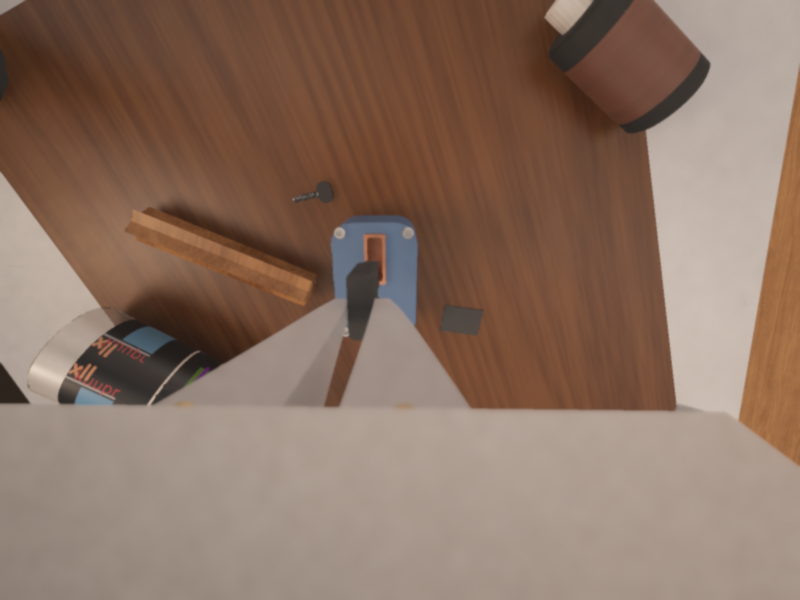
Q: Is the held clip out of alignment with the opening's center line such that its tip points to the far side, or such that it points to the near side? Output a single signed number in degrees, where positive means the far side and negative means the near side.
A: 3.1

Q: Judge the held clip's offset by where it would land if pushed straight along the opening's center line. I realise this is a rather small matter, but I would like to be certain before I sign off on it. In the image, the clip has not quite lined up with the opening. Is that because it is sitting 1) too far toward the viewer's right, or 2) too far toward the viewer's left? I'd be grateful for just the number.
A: 1

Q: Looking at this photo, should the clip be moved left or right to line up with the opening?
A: It should be moved left.

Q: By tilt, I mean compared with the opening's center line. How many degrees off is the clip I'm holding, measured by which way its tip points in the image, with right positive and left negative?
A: 2.9°

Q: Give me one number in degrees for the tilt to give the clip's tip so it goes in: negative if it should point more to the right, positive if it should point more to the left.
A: +2.9°

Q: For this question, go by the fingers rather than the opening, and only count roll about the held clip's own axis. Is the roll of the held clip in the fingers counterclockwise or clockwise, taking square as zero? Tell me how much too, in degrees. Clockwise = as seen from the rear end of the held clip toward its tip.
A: clockwise, 0.1 degrees

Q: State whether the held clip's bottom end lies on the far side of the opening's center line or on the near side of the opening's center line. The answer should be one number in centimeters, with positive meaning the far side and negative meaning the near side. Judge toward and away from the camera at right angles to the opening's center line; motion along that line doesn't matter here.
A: 0.6

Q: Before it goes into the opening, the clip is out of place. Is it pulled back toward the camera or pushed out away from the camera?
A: Pushed out

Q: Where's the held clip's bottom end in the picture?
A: (372, 281)

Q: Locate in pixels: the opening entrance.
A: (374, 260)

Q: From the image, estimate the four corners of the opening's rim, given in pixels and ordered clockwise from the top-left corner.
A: (366, 237), (382, 237), (382, 281), (368, 281)

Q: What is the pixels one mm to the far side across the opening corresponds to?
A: 1.7

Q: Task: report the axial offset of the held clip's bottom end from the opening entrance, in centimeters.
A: 1.9 cm

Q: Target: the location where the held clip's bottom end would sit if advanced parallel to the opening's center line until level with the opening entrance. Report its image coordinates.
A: (375, 271)
